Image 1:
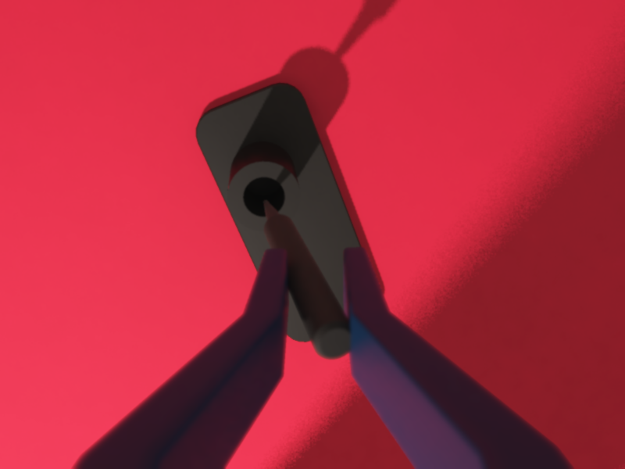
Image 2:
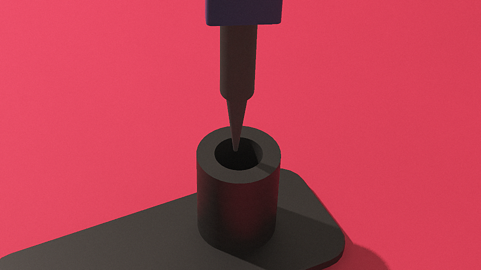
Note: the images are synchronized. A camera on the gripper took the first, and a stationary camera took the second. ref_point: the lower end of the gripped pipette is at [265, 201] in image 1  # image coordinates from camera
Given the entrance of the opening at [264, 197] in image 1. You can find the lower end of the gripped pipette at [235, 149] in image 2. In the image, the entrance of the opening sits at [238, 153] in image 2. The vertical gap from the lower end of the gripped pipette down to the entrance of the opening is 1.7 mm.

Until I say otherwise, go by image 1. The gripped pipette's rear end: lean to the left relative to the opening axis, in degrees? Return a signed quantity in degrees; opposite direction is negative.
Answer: -8.0

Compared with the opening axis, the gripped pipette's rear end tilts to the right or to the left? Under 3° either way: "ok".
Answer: right

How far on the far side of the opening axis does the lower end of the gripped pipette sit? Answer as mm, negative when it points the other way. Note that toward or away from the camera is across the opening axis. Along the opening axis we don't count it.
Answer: +0.9

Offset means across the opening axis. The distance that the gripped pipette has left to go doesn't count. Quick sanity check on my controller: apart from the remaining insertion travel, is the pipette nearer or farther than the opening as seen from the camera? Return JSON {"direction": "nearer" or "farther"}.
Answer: {"direction": "farther"}

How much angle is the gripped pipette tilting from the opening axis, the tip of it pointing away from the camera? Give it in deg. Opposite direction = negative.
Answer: -1.1

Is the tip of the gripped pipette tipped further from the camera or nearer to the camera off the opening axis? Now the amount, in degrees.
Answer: nearer, 1.1°

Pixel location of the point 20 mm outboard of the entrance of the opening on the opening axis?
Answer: [265, 219]

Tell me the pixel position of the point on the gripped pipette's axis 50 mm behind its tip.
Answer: [301, 273]

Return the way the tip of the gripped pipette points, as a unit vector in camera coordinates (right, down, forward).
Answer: [-0.23, -0.36, 0.90]

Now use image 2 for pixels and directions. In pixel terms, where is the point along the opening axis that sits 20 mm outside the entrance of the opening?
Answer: [240, 92]

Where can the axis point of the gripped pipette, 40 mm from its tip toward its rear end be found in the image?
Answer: [238, 33]

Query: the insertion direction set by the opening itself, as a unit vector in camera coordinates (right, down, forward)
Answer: [-0.03, 0.74, 0.67]

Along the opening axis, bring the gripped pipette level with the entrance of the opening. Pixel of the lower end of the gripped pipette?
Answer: [235, 154]

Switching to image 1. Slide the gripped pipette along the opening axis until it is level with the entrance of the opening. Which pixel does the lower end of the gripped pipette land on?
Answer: [265, 200]
